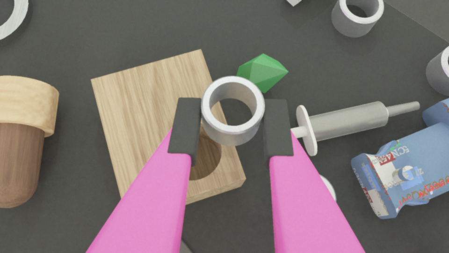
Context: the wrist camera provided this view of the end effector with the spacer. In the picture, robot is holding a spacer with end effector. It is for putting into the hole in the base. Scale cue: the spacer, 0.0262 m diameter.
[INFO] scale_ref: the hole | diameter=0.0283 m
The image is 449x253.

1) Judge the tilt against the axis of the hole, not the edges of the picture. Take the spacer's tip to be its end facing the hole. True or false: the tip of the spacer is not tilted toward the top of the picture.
True

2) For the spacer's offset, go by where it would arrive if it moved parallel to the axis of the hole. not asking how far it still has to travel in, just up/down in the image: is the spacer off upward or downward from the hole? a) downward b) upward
b

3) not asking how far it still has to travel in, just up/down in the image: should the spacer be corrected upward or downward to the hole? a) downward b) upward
a

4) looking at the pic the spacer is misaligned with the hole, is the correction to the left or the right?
to the left
